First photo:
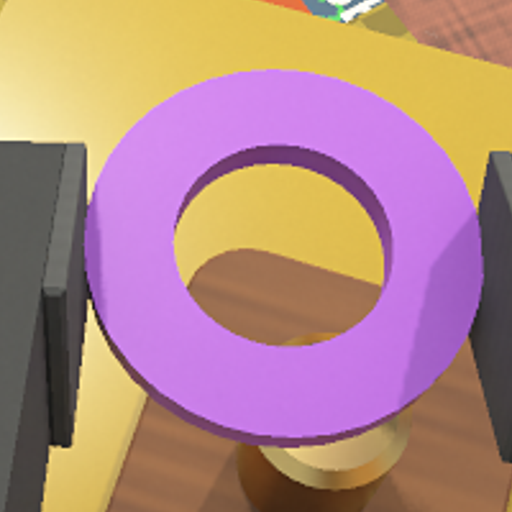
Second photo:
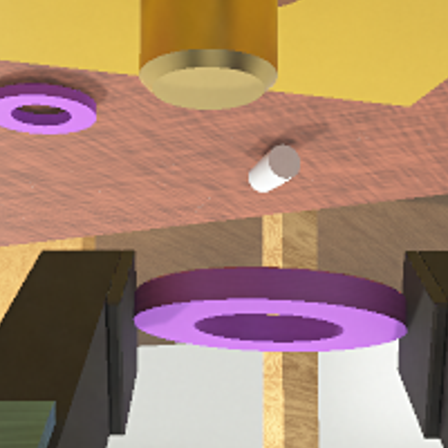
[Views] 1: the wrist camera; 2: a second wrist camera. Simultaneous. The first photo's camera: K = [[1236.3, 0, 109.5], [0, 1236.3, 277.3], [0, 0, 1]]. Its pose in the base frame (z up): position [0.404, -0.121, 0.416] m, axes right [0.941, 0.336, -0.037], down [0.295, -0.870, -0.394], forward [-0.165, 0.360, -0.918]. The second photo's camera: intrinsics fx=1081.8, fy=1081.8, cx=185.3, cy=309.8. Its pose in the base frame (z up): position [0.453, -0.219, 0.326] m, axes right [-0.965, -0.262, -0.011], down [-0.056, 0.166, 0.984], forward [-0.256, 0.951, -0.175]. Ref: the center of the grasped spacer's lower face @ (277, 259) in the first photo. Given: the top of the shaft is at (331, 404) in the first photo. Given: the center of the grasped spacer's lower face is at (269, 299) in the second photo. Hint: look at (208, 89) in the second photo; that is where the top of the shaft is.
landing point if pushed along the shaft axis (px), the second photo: (269, 103)
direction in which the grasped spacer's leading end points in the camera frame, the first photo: [0.00, 0.37, 0.93]

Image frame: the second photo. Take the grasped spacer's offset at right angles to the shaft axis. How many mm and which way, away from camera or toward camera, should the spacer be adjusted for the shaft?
6.1 mm toward the camera.

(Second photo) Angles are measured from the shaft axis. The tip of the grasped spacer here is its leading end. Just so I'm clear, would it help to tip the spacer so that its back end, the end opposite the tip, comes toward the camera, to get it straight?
No
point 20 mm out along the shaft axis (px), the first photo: (354, 351)
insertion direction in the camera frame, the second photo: [0.01, -0.98, 0.18]

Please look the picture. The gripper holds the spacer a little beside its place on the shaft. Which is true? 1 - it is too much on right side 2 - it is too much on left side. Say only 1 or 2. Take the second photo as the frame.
1
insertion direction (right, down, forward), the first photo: [0.04, 0.39, 0.92]

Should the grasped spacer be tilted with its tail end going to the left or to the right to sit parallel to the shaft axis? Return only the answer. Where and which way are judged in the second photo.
right

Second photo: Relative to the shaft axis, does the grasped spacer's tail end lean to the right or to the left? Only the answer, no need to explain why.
left
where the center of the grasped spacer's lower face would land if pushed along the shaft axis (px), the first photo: (256, 357)

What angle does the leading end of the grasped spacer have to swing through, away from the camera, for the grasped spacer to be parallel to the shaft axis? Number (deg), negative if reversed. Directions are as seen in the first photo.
-1

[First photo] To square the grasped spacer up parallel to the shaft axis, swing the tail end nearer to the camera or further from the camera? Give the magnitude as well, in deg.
further, 1°
